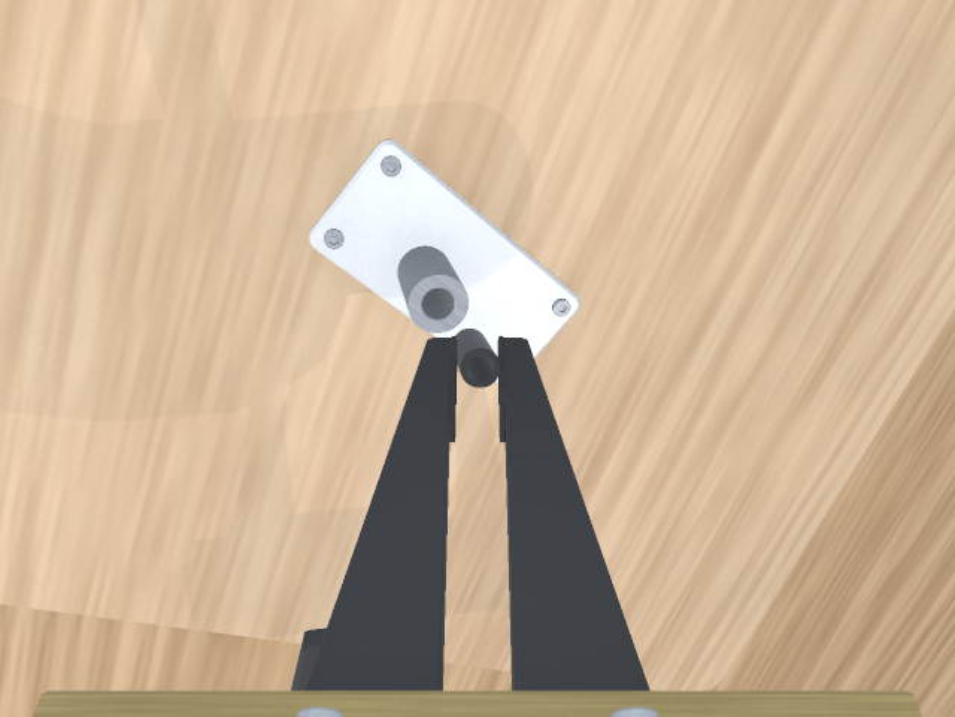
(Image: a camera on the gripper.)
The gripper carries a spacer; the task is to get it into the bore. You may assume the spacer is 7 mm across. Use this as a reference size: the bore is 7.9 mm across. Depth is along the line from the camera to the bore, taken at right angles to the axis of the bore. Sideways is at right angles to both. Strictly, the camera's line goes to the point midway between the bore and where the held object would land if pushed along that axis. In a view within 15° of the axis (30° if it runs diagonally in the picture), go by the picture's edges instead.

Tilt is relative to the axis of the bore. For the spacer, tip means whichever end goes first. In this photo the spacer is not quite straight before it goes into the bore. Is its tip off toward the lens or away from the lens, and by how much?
Away from the lens, 13°
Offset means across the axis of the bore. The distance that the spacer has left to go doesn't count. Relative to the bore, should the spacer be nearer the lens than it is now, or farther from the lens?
Farther
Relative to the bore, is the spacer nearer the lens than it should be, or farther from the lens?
Nearer
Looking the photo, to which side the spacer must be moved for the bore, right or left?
Left
